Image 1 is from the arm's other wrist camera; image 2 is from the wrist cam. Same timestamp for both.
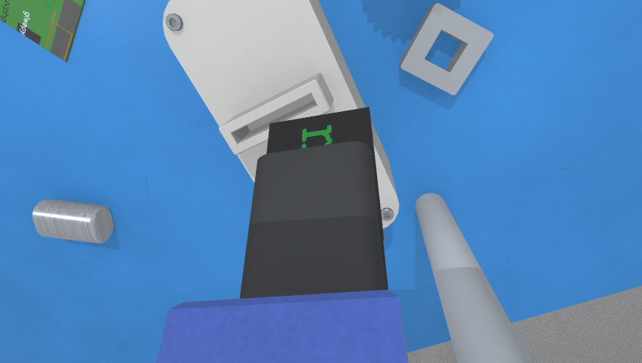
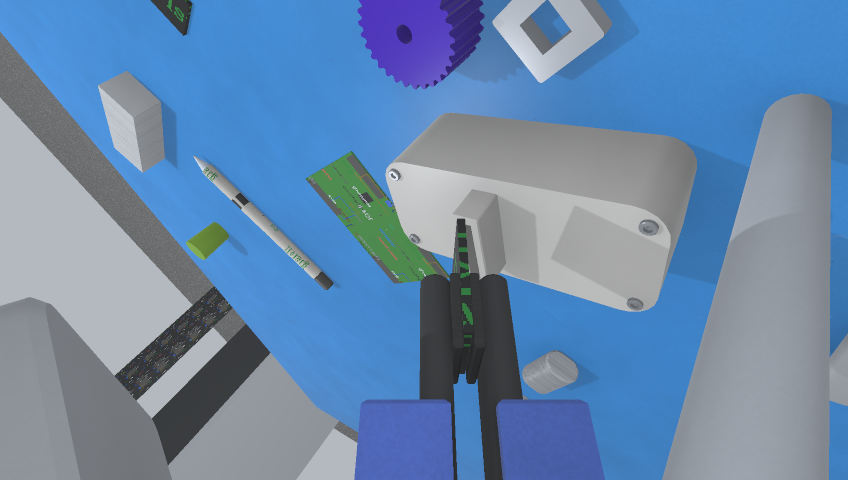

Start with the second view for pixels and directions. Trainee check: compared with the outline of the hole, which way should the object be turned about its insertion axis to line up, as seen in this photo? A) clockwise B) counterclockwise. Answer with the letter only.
B

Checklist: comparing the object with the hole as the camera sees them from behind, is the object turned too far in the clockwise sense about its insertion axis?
Yes

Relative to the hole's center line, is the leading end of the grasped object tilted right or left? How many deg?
Left, 31°

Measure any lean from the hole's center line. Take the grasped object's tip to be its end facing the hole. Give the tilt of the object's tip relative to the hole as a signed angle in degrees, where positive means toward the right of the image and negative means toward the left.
-31°

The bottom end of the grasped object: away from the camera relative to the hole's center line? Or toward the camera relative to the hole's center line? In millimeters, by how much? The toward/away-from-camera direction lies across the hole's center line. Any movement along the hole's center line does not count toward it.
Toward, 13.2 mm
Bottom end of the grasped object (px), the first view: (319, 117)
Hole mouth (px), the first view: (272, 120)
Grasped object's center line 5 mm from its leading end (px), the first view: (319, 133)
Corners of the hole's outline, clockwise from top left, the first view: (230, 133), (311, 93), (317, 105), (237, 144)
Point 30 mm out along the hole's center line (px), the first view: (236, 161)
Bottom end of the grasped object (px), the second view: (458, 245)
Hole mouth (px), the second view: (471, 254)
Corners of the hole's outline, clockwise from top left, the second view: (459, 223), (470, 226), (481, 283), (471, 279)
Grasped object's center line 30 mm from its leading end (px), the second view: (464, 347)
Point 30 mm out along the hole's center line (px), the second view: (419, 327)
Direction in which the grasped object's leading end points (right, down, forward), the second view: [0.00, -0.79, 0.61]
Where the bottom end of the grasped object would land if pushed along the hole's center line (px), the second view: (473, 224)
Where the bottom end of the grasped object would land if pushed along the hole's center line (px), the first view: (322, 108)
